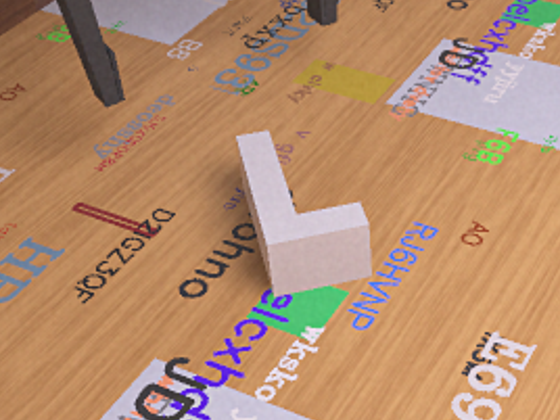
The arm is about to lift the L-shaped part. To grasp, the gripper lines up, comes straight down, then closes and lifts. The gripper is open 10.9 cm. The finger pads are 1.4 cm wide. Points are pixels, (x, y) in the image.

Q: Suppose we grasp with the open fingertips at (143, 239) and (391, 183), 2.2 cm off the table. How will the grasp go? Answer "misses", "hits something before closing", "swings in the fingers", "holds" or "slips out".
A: holds
